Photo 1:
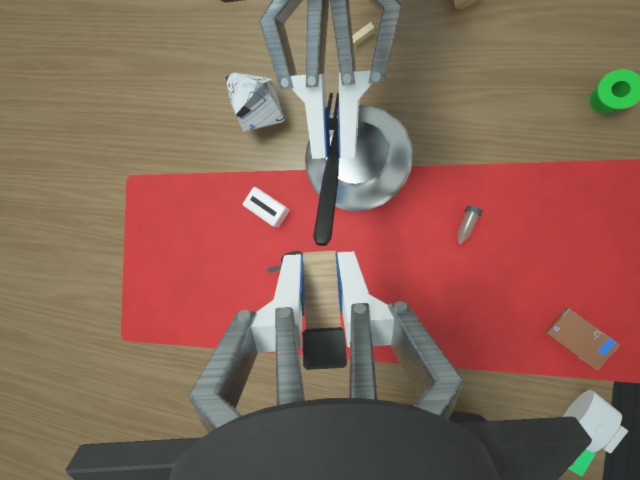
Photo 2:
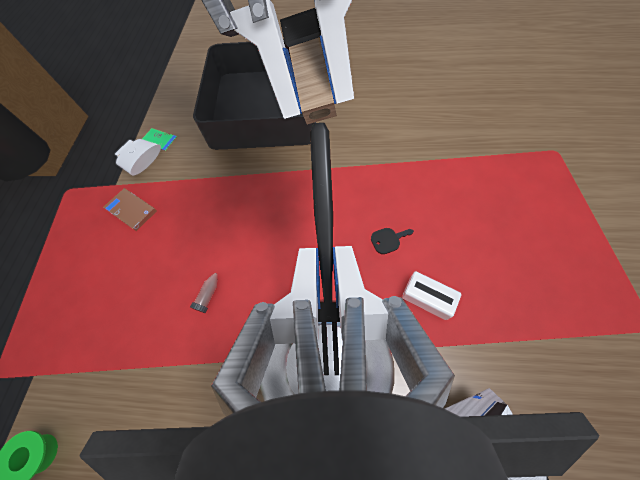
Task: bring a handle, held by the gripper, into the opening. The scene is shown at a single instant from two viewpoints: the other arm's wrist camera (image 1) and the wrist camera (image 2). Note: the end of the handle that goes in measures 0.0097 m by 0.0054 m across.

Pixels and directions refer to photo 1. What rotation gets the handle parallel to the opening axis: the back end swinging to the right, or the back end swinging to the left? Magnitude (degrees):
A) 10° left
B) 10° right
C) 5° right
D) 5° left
A

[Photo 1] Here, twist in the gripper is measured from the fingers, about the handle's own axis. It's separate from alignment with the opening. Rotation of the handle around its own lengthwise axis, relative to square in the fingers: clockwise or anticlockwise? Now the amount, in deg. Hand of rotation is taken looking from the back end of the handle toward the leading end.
5° anticlockwise

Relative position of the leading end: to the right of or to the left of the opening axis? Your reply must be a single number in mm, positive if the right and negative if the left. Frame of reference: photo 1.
1.3

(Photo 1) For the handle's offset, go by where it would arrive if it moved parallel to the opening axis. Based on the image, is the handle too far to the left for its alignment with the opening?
No

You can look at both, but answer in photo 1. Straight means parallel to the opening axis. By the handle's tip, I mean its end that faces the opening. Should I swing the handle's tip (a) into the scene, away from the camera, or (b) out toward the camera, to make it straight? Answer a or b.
a

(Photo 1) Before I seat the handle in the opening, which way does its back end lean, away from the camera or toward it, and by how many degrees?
Away from the camera, by 11 degrees.

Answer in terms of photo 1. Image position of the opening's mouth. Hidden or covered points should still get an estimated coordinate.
(319, 254)

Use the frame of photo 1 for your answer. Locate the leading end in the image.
(321, 244)

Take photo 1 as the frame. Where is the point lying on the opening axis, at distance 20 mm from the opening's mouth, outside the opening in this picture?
(317, 218)

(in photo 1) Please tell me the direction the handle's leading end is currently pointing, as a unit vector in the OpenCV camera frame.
[-0.12, 0.86, -0.50]

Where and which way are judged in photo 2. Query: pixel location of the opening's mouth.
(319, 114)

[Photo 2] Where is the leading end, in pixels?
(319, 123)

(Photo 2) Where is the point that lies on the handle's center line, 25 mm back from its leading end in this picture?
(321, 175)

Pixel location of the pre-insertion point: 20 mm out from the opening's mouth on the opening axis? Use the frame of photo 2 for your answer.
(327, 151)

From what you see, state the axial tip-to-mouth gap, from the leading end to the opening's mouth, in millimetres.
5.3

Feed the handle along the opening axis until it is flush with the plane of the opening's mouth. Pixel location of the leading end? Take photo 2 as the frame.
(317, 114)

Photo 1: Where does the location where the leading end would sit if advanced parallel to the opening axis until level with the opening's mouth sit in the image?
(321, 254)

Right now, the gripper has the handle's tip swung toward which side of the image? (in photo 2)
Right

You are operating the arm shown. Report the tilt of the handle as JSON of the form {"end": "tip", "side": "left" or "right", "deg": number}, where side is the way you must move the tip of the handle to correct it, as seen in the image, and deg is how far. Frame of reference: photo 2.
{"end": "tip", "side": "left", "deg": 9}
